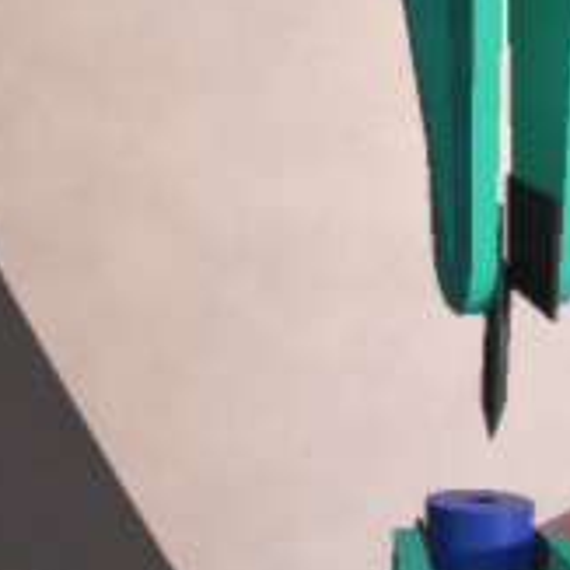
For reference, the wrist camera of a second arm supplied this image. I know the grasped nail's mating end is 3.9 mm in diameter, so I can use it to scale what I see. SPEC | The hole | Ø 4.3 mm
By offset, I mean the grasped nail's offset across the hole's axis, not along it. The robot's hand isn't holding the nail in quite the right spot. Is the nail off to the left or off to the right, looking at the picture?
It's off to the right.
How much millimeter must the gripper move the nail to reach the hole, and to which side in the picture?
1.2 mm to the left
